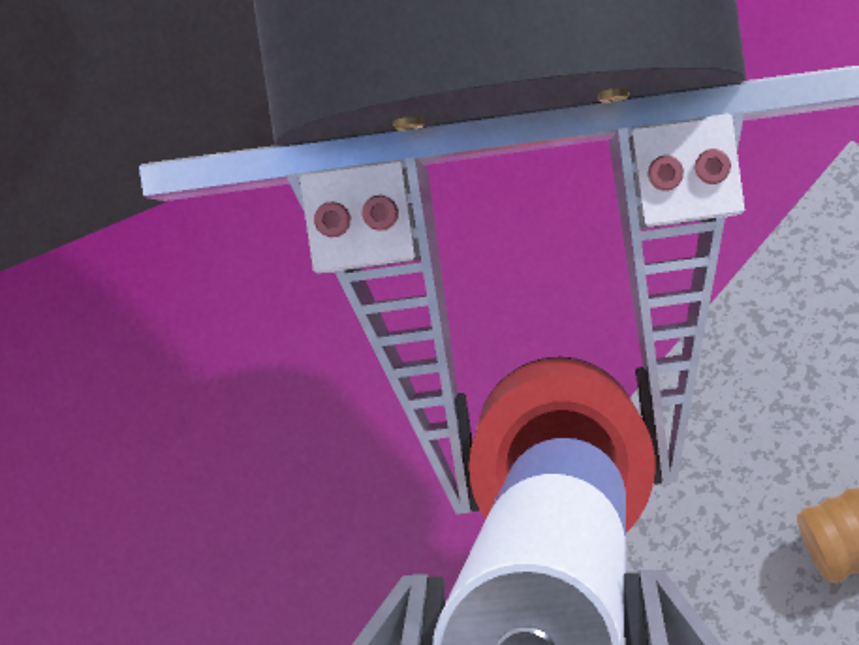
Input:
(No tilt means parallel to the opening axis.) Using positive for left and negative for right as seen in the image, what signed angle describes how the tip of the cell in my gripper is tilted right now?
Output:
-5°
